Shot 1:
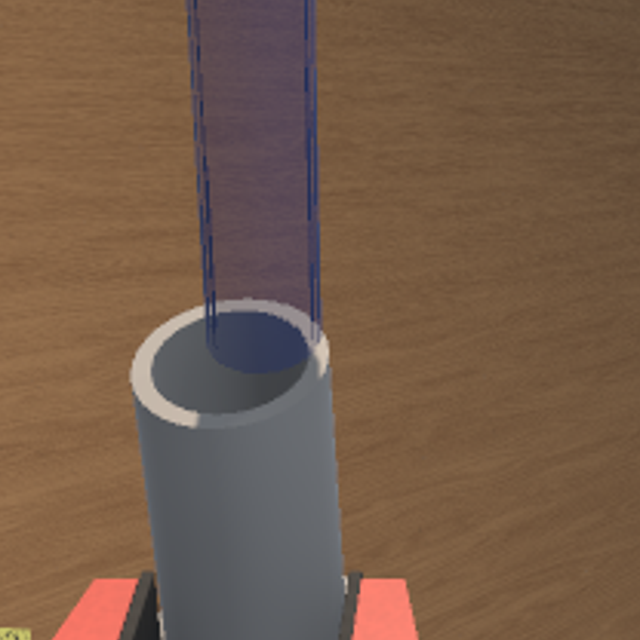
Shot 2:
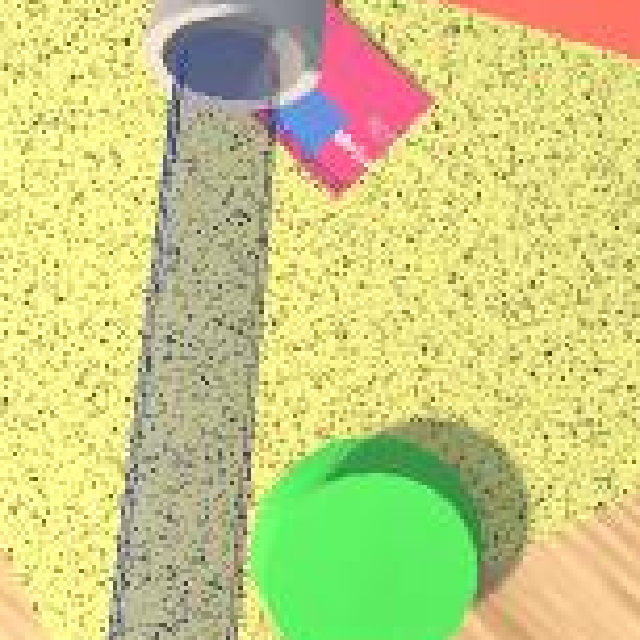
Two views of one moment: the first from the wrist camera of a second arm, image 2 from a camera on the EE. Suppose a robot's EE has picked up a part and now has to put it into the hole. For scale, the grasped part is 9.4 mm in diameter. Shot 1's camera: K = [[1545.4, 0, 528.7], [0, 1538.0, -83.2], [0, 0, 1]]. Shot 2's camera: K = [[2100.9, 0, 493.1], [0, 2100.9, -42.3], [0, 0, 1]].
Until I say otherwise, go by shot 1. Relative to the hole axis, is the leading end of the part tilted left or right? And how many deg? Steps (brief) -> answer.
Leading end at (264, 334)
20 mm back along its center line: (256, 130)
If it were straight, that would be at (246, 128)
The difference has a component of 9.4 px right
At about 13.15 px/mm, that's 9.4 / 13.15 = 0.7 mm
Its back end leans asin(0.7 / 20) = 2° that way, so its leading end points left
Answer: 2 degrees left

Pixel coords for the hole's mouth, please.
(230, 360)

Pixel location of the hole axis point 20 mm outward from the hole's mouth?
(210, 156)

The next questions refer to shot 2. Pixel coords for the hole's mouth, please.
(233, 59)

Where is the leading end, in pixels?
(228, 62)

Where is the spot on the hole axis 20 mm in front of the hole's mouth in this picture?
(212, 249)

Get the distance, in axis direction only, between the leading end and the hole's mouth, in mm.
2.5

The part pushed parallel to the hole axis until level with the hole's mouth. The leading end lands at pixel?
(230, 40)

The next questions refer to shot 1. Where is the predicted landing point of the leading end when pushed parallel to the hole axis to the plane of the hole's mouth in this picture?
(266, 359)
